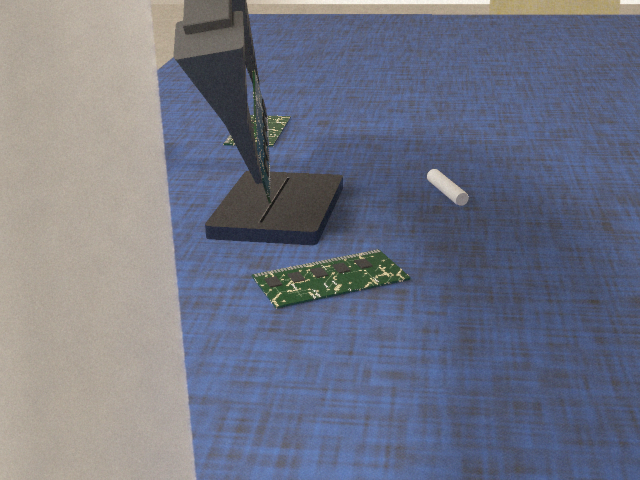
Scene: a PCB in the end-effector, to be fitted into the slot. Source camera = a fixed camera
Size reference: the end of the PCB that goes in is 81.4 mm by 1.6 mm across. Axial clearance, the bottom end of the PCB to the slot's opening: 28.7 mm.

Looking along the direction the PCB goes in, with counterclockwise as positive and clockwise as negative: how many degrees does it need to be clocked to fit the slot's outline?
-12°
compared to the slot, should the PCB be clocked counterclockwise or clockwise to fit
clockwise
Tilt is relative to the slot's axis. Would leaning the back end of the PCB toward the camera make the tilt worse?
Yes
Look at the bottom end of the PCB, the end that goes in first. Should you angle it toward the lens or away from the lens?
toward
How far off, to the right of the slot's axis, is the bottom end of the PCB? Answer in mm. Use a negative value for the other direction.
-3.3
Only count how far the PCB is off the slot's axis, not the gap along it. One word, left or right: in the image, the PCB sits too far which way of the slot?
left
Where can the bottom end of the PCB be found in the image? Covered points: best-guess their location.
(268, 158)
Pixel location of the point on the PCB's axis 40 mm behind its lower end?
(255, 114)
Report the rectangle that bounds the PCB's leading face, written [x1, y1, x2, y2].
[265, 118, 271, 201]
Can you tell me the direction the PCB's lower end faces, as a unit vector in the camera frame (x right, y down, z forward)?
[0.16, 0.63, 0.76]
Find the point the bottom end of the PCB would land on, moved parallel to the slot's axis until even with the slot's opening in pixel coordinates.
(270, 198)
